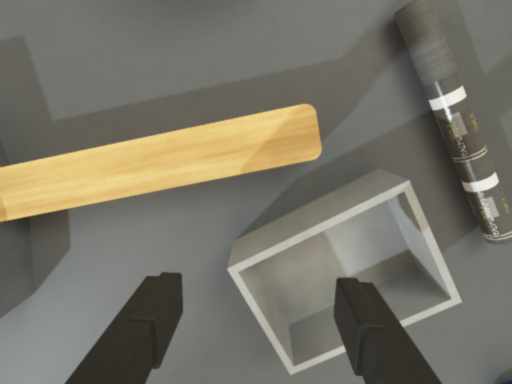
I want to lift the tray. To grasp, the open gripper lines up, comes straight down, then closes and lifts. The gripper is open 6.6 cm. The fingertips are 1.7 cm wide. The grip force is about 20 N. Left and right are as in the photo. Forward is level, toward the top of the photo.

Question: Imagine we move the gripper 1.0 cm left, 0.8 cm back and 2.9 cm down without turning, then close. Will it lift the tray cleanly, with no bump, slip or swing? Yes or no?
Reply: Yes

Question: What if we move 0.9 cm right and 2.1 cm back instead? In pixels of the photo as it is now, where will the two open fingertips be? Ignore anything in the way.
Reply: (204, 335) and (351, 340)

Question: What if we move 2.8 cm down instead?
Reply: (196, 264) and (322, 268)

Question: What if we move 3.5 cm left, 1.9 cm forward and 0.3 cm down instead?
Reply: (102, 247) and (254, 252)

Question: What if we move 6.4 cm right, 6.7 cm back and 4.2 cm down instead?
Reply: (309, 355) and (416, 358)

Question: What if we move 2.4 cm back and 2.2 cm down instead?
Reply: (195, 311) and (322, 315)
